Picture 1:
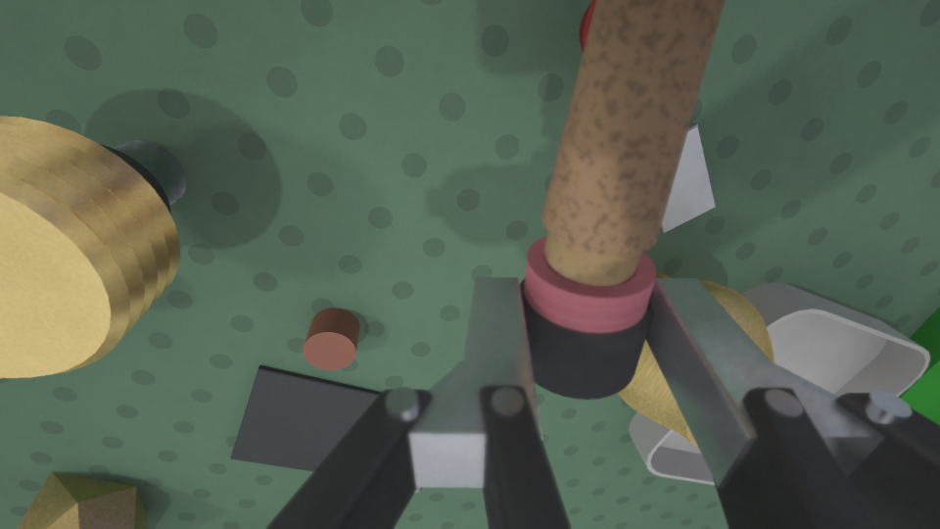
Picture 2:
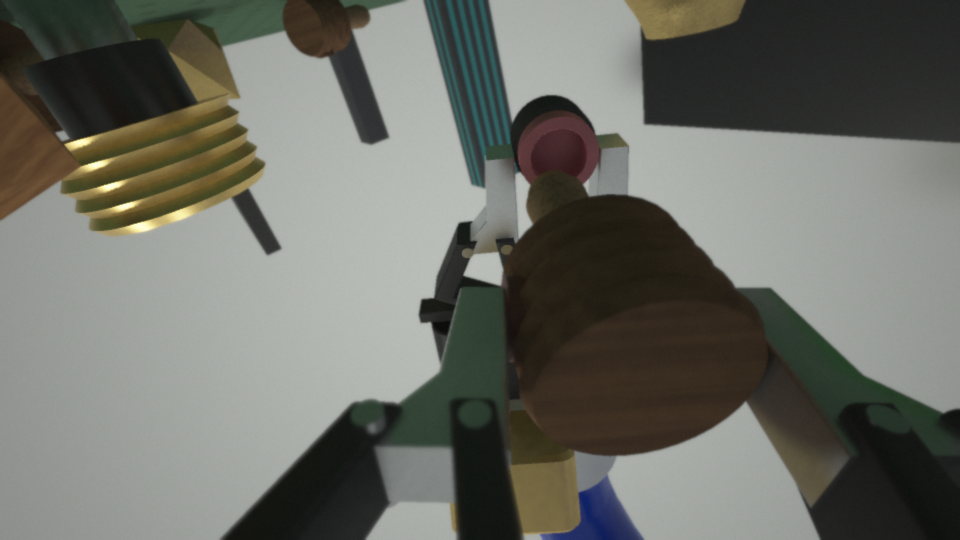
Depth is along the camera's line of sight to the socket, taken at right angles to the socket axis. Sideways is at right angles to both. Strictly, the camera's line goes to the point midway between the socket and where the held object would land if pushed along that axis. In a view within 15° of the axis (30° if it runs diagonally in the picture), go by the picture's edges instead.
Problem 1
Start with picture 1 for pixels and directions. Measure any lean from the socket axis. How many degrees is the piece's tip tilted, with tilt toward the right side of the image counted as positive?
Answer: -4°
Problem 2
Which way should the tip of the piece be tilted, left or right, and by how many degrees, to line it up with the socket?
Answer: Right, 4 degrees
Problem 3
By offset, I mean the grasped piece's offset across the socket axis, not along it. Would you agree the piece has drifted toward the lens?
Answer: Yes
